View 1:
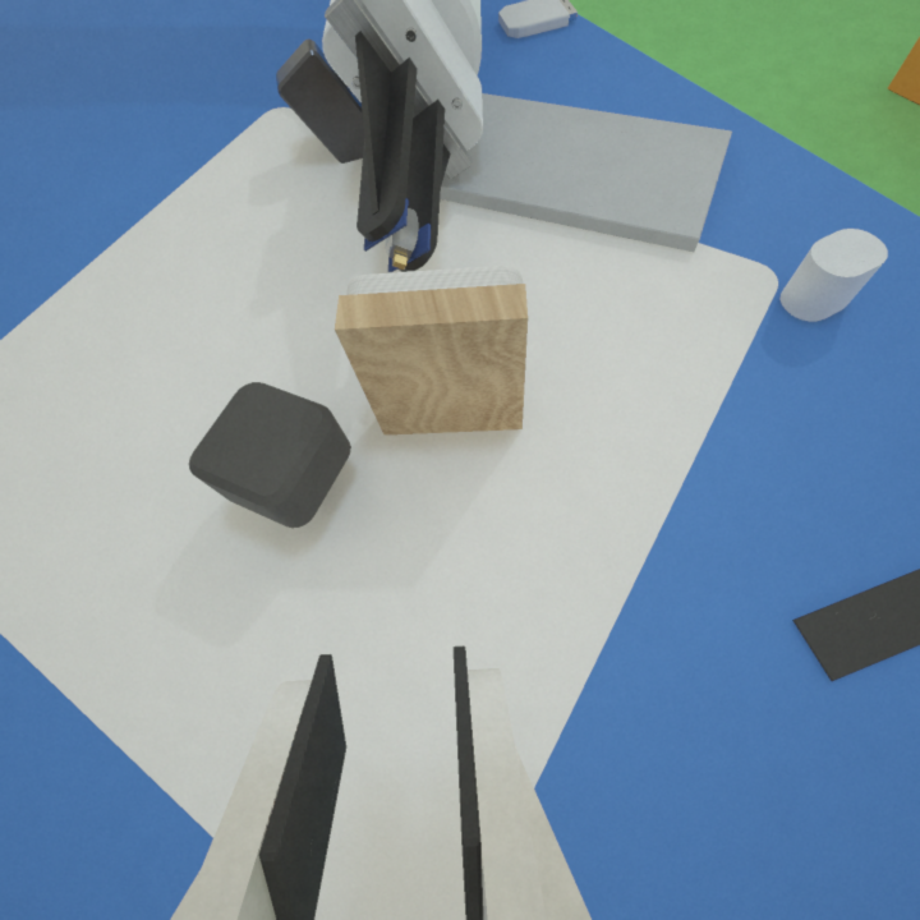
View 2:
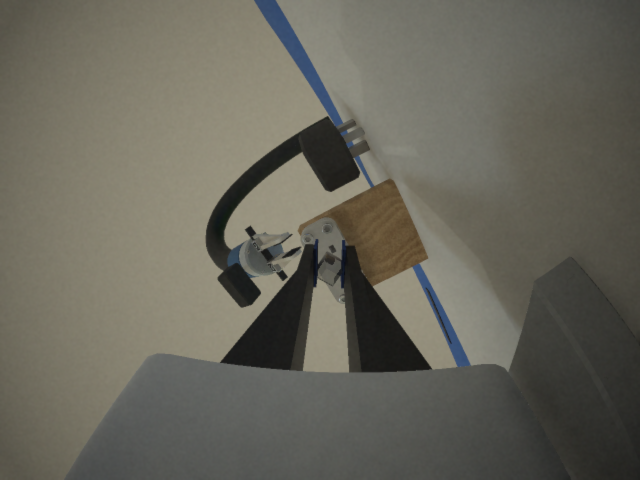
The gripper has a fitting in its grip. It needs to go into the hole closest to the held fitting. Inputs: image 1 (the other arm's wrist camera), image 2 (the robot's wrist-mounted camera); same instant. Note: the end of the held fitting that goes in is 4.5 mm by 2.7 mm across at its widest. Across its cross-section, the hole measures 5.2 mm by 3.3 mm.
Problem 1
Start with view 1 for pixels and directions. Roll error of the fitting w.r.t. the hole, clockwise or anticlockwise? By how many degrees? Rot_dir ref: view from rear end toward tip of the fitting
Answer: Can't tell exactly from this view: somewhere between 3.0 deg anticlockwise and 36.0 deg anticlockwise. I'd look again from closer, or from another side.
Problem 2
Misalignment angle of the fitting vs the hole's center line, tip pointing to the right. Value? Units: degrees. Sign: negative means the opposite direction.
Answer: 0.0
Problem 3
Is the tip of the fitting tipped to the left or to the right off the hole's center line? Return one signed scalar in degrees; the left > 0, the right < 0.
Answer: 0.0
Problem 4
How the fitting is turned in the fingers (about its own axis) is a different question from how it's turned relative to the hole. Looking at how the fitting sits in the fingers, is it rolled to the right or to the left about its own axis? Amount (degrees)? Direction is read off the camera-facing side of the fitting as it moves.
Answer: Unclear from this view: somewhere between 47.0 deg left and 13.0 deg left. A closer look or another angle would help.
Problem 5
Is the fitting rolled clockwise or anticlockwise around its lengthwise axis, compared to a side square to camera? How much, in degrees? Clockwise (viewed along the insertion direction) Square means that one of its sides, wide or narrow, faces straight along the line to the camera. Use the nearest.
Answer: Hard to tell from this view: somewhere between 2.0 deg anticlockwise and 36.0 deg anticlockwise. I'd look again from closer, or from another side.
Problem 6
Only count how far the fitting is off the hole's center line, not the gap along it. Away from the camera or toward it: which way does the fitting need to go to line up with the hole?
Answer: toward
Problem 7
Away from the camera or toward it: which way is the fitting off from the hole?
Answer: away
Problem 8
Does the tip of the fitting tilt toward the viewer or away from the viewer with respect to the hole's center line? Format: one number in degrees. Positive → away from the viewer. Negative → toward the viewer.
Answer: 0.0
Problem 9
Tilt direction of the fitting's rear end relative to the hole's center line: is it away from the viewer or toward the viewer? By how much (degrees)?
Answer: 0.0 deg
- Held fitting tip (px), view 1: (399, 265)
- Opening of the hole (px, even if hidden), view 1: (407, 305)
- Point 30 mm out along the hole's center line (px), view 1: (410, 244)
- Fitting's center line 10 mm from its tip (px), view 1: (400, 246)
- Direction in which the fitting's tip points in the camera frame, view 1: [0.00, 0.90, -0.43]
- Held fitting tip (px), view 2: (330, 255)
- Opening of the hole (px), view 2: (332, 249)
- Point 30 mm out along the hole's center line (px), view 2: (332, 268)
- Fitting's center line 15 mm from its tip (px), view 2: (329, 266)
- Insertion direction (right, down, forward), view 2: [0.02, -0.32, 0.95]
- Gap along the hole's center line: 20.3 mm
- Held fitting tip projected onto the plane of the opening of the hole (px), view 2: (330, 243)
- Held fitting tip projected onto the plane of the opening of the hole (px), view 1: (396, 307)
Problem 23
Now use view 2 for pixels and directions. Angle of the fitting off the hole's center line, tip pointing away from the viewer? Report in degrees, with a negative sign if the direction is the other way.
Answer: 0.0
